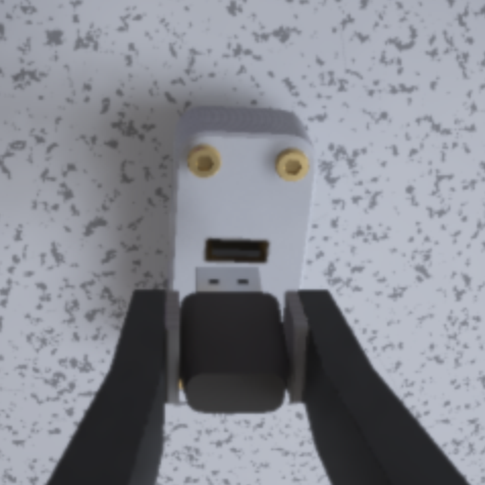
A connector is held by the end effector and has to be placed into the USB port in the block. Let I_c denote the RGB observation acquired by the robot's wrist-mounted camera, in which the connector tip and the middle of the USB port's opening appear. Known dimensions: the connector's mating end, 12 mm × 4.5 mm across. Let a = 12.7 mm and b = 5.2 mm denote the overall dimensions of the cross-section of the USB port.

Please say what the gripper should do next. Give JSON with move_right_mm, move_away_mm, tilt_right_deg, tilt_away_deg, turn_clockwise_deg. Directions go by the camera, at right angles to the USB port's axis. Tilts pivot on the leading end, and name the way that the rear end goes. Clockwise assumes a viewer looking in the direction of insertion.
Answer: {"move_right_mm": 2.6, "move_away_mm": 1.5, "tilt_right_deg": 2, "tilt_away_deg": -1, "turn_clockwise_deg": 2}
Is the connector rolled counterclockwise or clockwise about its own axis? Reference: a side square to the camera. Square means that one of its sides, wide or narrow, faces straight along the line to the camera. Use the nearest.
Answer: Clockwise
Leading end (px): [226, 276]
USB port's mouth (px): [236, 250]
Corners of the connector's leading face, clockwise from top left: [195, 265], [259, 266], [257, 286], [194, 286]
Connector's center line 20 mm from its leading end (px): [231, 338]
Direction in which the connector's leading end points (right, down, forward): [0.01, -0.55, 0.83]
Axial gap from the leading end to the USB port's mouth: 12.0 mm
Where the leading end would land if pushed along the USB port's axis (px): [222, 246]
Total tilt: 2°
